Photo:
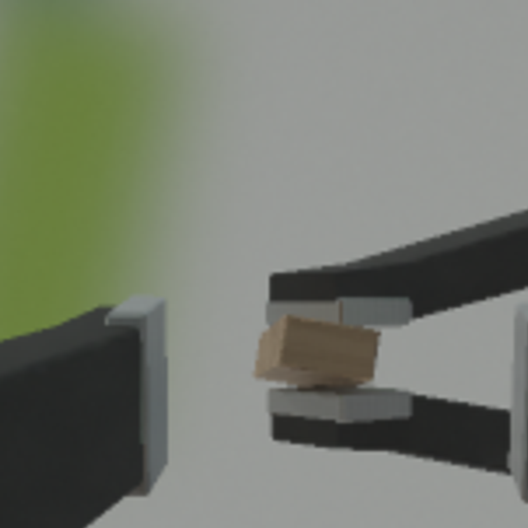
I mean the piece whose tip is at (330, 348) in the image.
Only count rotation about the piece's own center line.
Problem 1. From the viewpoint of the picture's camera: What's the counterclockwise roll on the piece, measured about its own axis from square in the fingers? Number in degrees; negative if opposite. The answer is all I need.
-11
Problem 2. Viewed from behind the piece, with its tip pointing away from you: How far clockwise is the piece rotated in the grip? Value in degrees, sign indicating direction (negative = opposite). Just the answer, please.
-11
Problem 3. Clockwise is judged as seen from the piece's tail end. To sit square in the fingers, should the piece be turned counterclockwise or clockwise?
clockwise
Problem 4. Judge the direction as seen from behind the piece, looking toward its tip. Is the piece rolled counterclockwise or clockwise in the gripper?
counterclockwise
